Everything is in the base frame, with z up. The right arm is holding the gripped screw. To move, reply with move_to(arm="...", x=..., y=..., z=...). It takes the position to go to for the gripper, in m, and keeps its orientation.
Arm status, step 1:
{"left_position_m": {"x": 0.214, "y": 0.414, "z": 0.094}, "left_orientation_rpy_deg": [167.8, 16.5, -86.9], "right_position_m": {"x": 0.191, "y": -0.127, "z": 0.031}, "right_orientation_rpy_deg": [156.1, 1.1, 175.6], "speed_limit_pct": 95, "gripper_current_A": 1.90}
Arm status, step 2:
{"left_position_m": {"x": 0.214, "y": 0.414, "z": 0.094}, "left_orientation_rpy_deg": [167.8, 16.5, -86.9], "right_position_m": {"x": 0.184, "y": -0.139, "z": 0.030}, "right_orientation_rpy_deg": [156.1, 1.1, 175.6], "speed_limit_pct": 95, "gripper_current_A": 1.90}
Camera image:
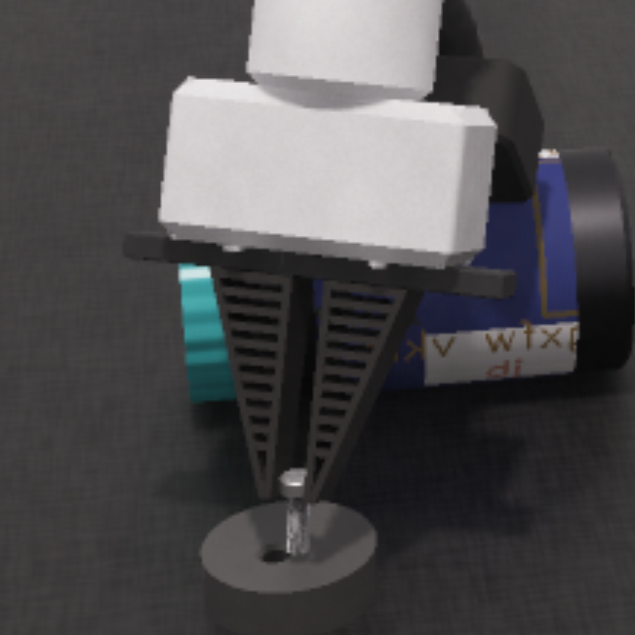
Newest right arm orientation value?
[156.1, 1.1, 175.6]

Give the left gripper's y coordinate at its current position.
0.414

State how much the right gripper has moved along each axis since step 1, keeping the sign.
{"x": -0.007, "y": -0.012, "z": -0.001}
